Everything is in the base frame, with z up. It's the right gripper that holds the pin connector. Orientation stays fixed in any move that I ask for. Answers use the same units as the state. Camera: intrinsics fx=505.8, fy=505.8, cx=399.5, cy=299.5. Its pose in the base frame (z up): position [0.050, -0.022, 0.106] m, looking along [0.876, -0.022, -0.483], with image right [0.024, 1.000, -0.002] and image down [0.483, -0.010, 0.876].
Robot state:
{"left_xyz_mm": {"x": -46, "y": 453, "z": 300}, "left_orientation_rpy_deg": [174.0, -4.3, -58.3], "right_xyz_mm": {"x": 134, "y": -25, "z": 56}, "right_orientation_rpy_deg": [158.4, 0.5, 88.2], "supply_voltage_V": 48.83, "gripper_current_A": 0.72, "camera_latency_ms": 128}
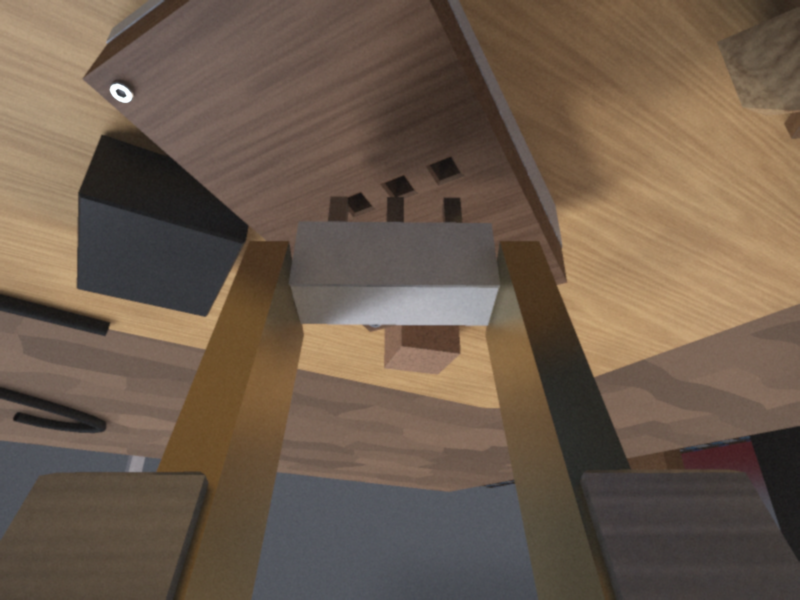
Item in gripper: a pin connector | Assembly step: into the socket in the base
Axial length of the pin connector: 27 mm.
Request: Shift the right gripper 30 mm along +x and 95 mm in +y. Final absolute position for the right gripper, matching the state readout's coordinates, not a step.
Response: {"x": 164, "y": 70, "z": 56}
